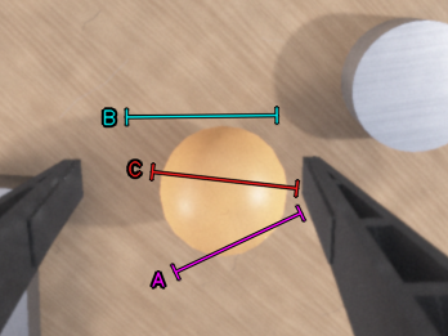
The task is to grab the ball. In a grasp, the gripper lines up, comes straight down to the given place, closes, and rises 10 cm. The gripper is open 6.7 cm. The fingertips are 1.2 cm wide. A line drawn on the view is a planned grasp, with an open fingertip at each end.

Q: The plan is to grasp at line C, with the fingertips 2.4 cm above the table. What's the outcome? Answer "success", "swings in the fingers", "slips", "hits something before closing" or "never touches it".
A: success
